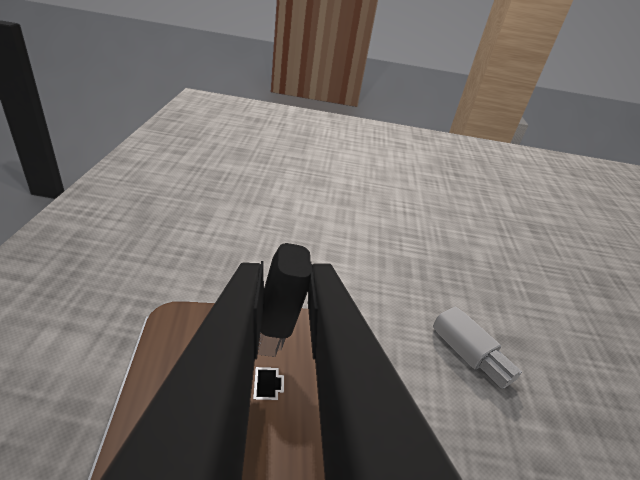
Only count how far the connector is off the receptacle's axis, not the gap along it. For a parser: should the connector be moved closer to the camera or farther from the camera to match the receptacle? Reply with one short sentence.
It should be moved closer to the camera.

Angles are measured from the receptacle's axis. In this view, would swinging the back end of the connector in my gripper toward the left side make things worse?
No

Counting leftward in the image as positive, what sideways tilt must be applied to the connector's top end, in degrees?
8°

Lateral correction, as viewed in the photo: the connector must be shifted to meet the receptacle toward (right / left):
Right
